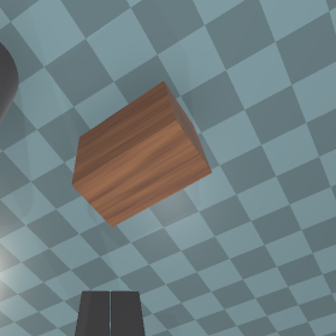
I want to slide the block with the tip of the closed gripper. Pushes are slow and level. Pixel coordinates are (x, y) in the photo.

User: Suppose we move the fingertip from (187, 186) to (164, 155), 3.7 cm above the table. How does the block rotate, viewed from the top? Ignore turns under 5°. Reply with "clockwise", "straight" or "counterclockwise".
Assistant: counterclockwise
